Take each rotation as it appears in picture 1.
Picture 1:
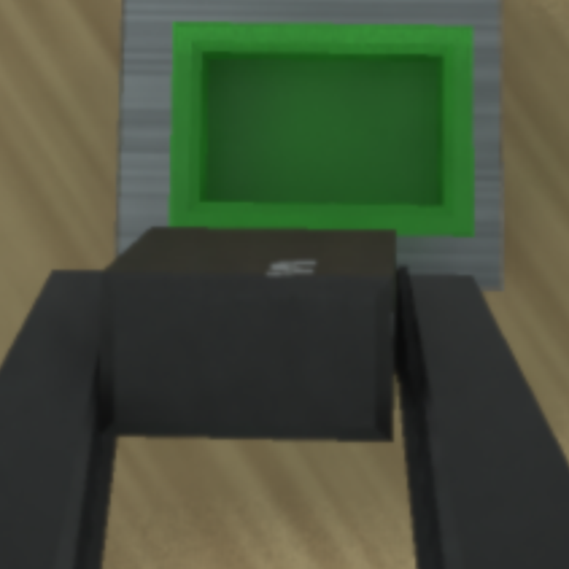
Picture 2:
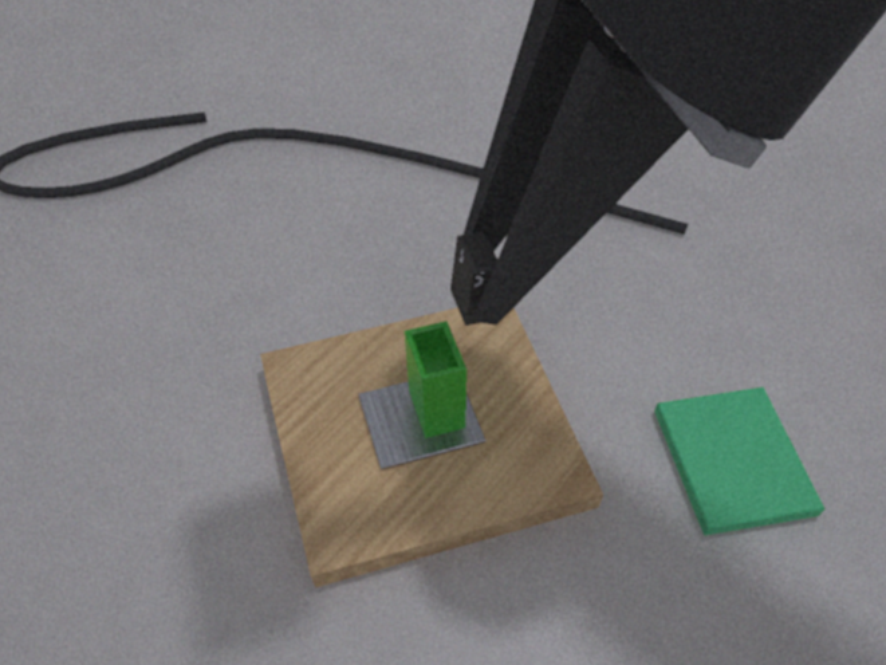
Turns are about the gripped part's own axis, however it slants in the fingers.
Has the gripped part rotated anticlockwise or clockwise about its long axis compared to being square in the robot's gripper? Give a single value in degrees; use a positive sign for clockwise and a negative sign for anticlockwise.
0
